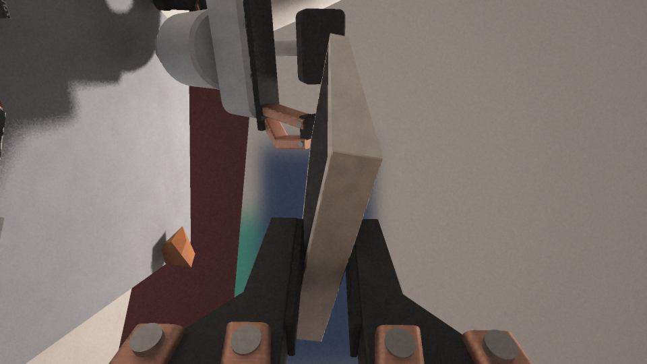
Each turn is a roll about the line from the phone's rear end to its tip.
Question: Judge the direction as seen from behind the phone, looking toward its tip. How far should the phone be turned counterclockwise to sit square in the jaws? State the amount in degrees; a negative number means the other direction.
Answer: 10
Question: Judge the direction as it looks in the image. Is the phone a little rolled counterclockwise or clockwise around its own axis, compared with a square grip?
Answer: clockwise
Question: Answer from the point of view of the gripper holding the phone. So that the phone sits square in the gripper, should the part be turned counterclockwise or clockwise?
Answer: counterclockwise
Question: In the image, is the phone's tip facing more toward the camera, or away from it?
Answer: away
